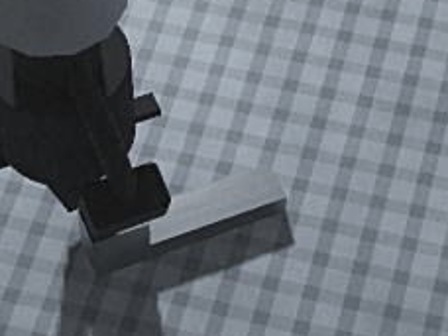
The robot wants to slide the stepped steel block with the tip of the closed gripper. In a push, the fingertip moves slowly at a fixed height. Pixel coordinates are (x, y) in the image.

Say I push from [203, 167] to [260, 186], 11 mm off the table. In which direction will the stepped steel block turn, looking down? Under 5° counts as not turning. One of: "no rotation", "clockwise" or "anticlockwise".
clockwise
